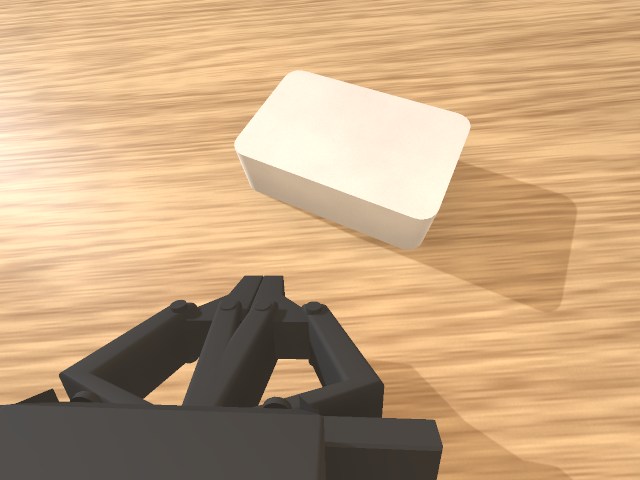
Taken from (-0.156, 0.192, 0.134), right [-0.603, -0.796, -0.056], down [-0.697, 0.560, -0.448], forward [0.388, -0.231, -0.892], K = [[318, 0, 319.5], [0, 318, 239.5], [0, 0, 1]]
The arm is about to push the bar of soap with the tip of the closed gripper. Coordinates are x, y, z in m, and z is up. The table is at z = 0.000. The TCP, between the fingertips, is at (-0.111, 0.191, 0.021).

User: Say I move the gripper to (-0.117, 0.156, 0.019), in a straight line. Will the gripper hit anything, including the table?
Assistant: No.
